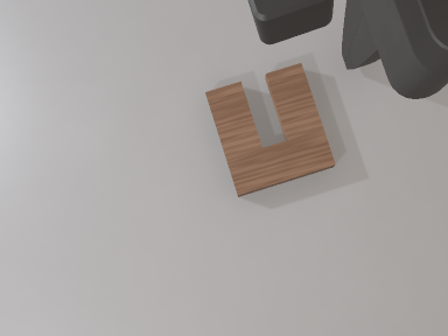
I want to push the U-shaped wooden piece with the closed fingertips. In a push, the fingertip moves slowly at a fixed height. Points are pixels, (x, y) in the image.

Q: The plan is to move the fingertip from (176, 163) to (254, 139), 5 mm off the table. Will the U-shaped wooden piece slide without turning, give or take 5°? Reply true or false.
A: true

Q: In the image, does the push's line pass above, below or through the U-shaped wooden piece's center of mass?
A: Through it

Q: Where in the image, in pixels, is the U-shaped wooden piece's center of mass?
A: (270, 133)

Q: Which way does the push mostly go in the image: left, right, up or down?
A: right
